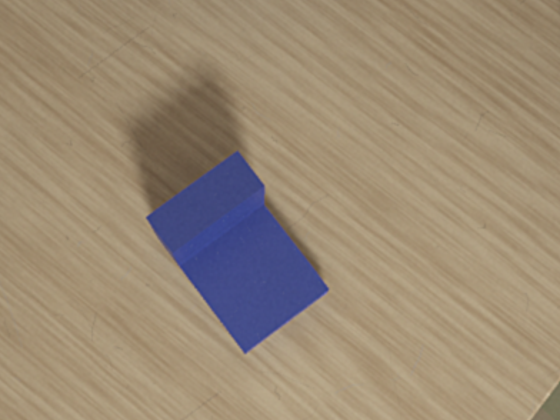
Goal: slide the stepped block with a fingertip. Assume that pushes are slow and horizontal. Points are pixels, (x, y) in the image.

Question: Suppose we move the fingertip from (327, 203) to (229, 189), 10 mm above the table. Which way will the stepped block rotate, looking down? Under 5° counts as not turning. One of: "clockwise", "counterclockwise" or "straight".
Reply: counterclockwise
